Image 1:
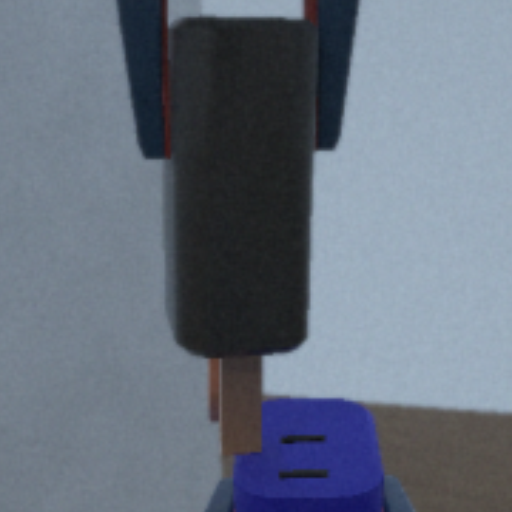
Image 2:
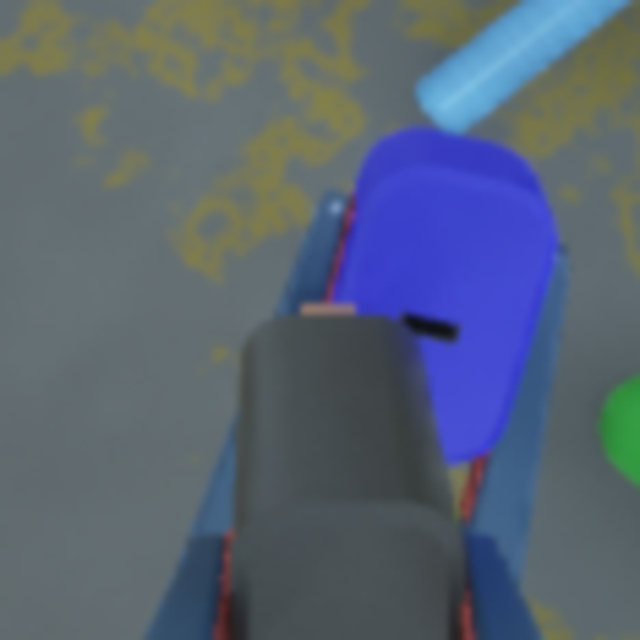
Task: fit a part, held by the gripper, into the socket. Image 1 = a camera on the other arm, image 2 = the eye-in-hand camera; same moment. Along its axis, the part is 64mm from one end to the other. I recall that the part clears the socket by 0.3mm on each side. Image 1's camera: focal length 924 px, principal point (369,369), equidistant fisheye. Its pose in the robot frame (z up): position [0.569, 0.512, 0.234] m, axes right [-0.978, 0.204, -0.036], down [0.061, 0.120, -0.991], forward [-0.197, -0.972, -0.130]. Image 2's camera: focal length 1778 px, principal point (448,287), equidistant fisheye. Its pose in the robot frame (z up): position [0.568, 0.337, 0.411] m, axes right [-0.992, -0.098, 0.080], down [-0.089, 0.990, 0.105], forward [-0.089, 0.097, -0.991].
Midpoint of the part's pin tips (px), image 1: (234,436)
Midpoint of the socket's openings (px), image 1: (303,455)
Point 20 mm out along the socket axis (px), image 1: (301,336)
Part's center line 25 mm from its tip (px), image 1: (233,284)
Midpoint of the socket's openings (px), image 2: (415,376)
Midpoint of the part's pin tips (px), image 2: (327,360)
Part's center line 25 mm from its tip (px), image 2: (334,450)
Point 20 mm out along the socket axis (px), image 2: (422,445)
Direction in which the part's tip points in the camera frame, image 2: [-0.09, -0.34, 0.94]
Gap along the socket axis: 3.2 mm
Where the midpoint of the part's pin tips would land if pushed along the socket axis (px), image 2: (328,350)
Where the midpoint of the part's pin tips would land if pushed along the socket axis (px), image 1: (235,454)
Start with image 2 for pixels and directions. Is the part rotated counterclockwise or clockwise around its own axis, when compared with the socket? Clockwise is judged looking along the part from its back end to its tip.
Counterclockwise
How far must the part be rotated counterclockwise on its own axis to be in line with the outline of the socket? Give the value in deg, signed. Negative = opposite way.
-13
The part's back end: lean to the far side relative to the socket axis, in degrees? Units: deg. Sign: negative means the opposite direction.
1
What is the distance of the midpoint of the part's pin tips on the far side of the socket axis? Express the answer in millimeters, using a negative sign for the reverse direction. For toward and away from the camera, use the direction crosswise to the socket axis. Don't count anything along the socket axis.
-3.8
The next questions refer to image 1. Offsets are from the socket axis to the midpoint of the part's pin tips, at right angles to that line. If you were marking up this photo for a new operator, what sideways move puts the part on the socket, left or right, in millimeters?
Right, 10.8 mm
